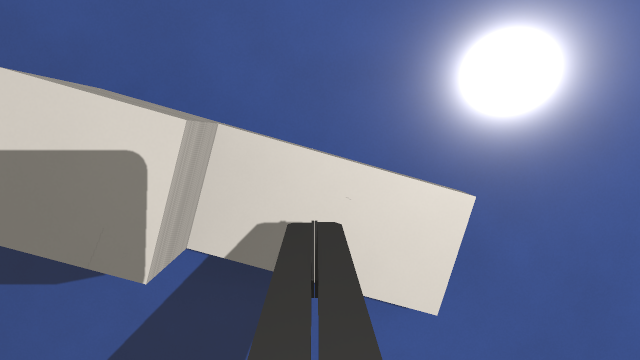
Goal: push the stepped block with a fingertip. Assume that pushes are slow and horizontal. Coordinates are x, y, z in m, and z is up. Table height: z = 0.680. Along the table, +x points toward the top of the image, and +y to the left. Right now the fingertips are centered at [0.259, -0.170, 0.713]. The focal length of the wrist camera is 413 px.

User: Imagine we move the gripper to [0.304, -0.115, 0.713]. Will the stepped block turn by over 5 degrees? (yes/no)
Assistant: yes

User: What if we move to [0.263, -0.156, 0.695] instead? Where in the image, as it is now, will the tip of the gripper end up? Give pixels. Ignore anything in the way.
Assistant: [276, 207]

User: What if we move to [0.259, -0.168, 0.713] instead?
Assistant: [309, 229]

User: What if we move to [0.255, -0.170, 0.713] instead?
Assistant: [314, 243]
